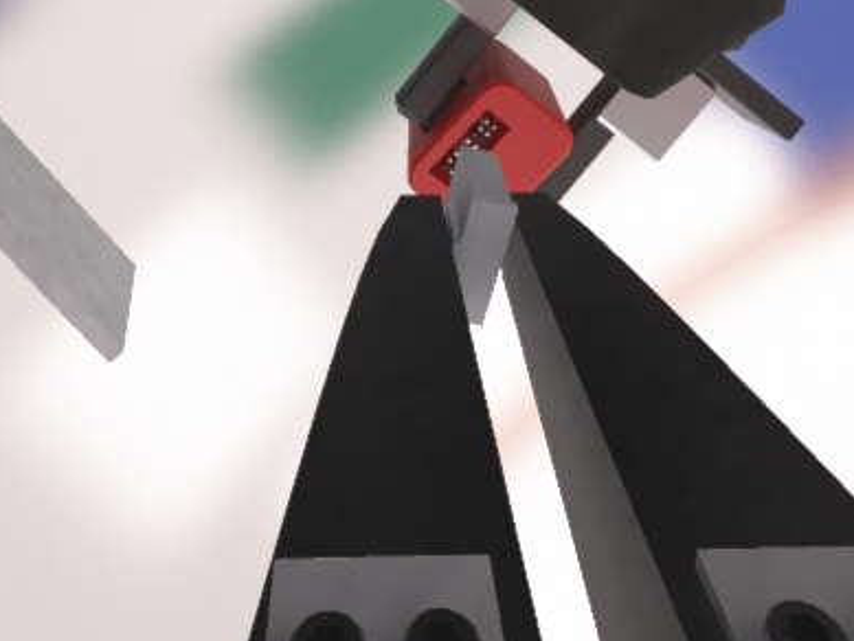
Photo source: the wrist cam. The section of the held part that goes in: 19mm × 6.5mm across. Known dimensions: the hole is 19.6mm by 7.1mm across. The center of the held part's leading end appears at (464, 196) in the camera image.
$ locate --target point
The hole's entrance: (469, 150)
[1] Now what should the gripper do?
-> Swing the held part's rear end 2.1 deg left and 3.5 deg away from the camera, pivoting on its leading end. Twist it 25.8 deg clockwise, as seen from its rear end. Move the held part 2 mm right and 4 mm away from the camera. Then push it straight in.
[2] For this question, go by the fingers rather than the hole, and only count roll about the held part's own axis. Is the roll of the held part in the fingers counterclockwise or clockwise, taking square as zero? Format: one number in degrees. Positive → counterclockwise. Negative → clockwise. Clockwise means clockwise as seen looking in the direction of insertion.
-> -14.7
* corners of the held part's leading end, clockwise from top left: (460, 144), (495, 153), (468, 246), (434, 238)
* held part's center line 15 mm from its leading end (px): (472, 233)
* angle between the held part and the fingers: 5.3 deg
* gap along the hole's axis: 29 mm
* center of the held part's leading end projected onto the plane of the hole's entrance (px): (457, 133)
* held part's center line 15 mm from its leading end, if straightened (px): (469, 238)
